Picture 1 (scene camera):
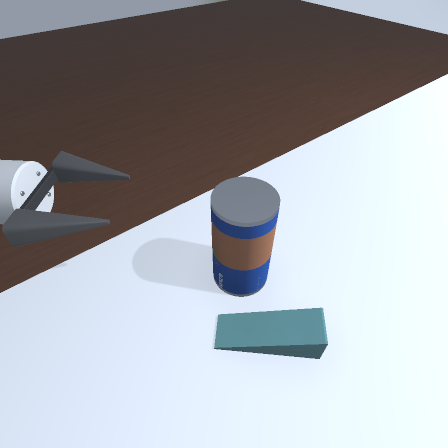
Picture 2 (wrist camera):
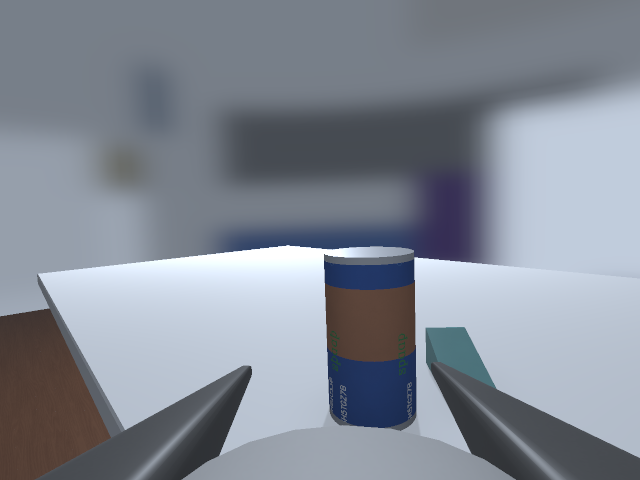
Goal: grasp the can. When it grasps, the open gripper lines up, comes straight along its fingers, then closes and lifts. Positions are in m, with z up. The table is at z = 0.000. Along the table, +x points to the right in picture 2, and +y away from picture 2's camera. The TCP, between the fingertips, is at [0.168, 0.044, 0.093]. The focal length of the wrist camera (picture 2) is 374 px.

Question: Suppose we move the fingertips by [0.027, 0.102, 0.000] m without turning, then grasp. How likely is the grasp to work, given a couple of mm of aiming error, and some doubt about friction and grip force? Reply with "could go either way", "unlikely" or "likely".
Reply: unlikely
